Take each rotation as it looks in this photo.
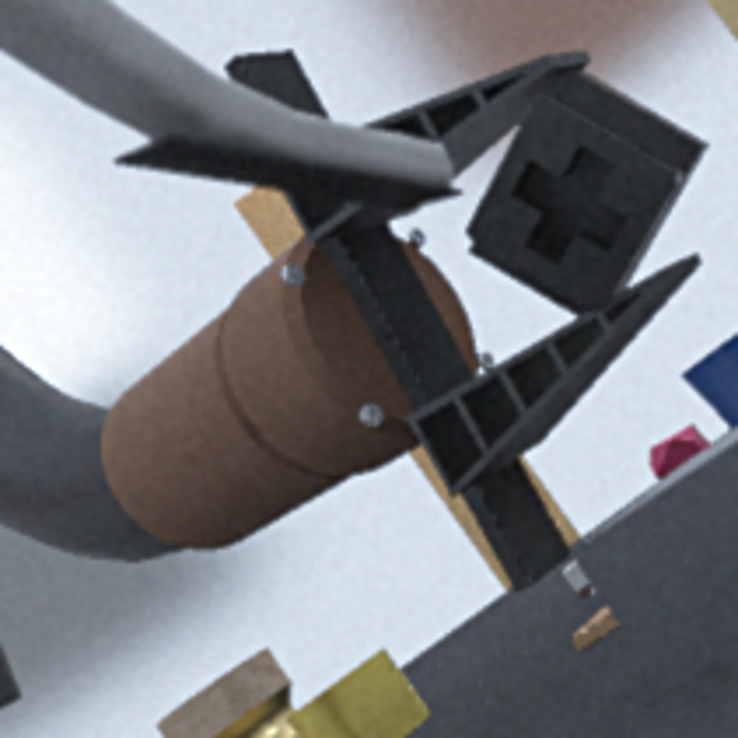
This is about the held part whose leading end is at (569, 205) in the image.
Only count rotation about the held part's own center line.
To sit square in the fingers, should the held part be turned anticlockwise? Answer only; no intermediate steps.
No
